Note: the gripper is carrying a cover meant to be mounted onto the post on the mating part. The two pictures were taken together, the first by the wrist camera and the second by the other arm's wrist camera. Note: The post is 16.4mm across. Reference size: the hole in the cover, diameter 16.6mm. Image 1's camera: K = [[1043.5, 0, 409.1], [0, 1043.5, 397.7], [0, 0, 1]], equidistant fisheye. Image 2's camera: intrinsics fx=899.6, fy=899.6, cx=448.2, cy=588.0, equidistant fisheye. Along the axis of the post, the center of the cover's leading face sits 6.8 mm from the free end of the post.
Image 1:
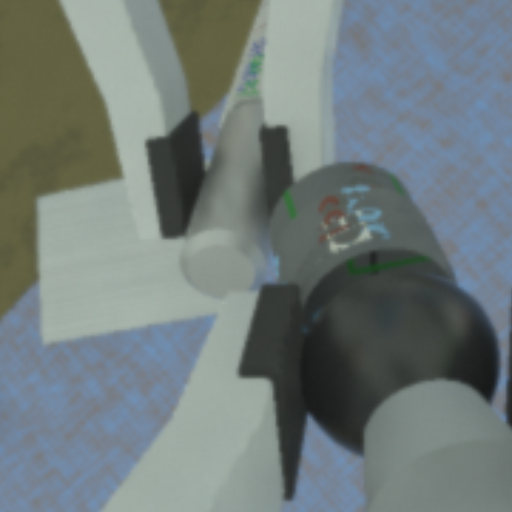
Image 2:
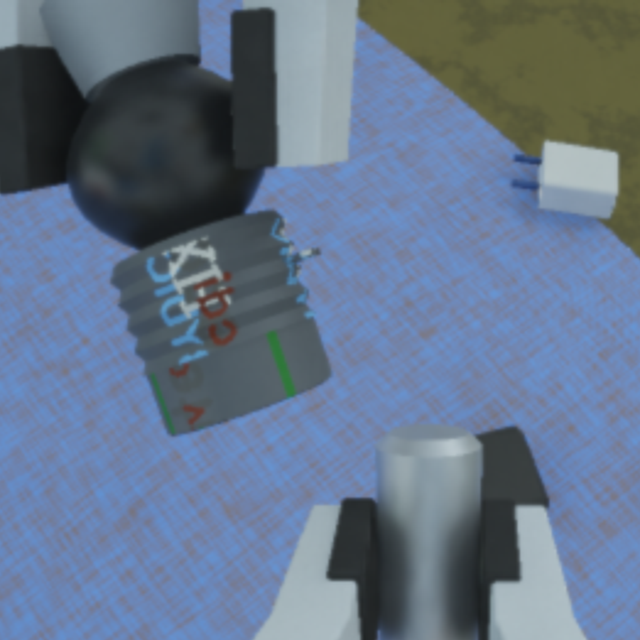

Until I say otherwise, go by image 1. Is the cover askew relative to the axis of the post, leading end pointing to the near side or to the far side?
Far side
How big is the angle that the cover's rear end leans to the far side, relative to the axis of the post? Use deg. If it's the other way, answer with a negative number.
-5.3
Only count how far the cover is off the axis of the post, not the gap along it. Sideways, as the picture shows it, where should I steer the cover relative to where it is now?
Further left
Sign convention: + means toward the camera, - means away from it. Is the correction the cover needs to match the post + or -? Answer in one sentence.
The correction is -.
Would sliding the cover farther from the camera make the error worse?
No
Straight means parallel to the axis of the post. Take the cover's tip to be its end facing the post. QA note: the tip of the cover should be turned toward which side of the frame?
Right
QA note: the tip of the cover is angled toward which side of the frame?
Left
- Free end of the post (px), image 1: x=221, y=272
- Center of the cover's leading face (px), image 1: x=342, y=225
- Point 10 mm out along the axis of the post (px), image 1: x=212, y=307
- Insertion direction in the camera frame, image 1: [0.02, -0.70, 0.71]
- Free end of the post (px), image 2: x=428, y=432
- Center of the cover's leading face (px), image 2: x=250, y=404
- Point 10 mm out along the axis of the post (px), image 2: x=428, y=367
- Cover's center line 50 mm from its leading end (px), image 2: x=141, y=74
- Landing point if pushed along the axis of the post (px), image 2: x=252, y=451
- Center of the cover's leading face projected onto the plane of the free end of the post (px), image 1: x=345, y=202
